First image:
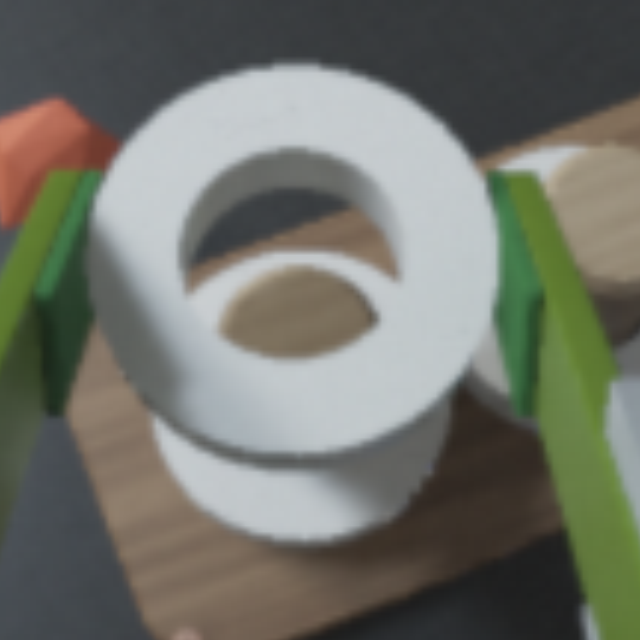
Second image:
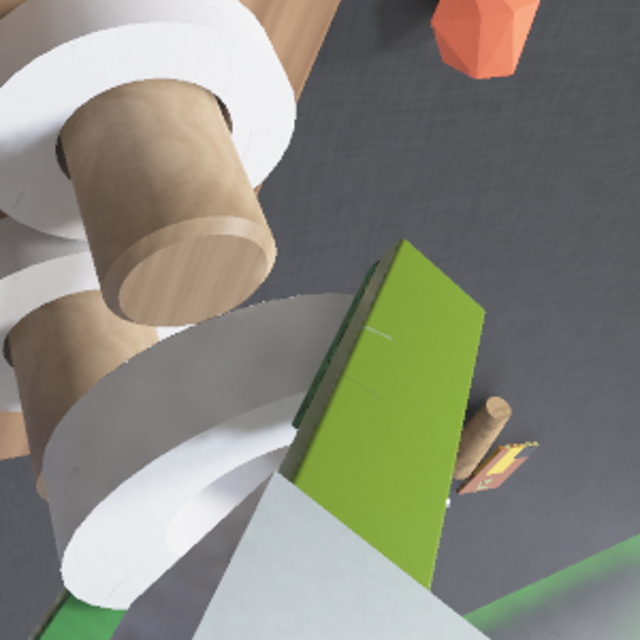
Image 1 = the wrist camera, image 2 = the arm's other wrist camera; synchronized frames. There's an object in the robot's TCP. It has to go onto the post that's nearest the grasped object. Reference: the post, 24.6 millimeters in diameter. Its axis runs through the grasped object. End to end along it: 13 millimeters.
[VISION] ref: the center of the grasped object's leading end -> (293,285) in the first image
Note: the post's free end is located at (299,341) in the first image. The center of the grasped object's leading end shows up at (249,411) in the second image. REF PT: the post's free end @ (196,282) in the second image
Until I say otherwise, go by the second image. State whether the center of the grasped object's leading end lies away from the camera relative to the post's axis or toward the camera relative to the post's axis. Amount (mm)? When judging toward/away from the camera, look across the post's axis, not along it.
0.4 mm away
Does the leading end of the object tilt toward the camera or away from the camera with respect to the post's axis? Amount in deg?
0°
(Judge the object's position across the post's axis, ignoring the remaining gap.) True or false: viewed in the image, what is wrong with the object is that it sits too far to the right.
True
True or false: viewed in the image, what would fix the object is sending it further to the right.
False
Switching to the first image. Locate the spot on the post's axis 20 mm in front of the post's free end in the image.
(298,299)
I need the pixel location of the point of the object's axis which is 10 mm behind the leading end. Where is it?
(292,260)
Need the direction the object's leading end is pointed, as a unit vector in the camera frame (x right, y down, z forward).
[0.00, 0.44, 0.90]
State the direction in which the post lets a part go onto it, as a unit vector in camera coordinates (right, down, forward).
[0.00, 0.44, 0.90]
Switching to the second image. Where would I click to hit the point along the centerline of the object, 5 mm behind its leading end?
(259,442)
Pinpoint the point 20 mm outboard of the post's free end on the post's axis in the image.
(234,395)
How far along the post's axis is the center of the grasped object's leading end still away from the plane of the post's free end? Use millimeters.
22.9 mm
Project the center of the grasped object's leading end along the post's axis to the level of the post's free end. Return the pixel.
(204,281)
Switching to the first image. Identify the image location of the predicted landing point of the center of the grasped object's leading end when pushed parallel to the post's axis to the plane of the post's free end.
(295,334)
